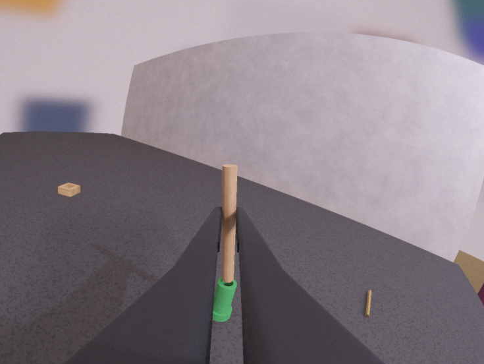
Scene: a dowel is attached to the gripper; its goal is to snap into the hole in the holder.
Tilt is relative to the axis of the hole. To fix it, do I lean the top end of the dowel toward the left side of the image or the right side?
Right side
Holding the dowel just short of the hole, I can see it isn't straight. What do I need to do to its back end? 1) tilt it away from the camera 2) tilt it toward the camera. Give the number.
1
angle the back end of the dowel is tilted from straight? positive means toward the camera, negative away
+4.3°
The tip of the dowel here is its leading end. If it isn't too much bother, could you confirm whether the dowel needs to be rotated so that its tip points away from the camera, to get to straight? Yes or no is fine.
No
